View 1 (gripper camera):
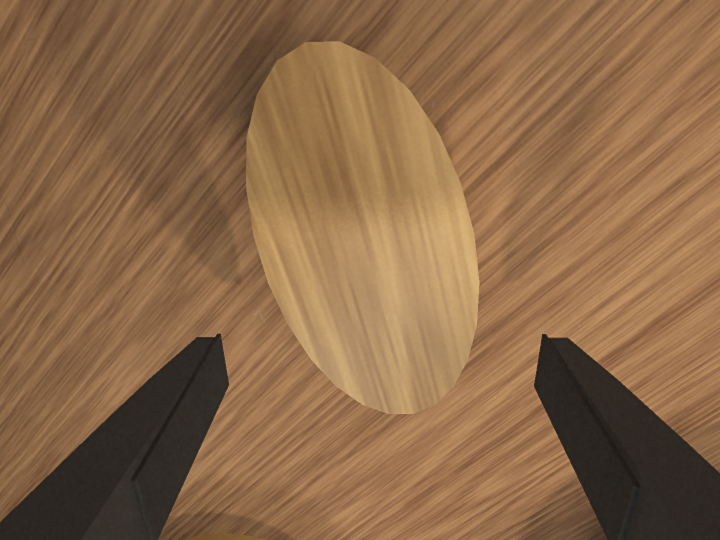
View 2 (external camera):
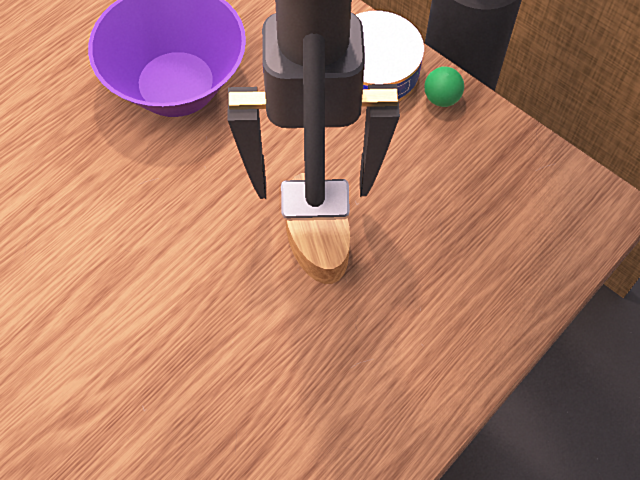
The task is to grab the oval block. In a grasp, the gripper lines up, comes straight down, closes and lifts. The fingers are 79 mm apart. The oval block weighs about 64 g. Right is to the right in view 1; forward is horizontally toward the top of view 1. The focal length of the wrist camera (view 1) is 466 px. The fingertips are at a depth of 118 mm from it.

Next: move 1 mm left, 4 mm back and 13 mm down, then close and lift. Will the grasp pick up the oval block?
Yes.
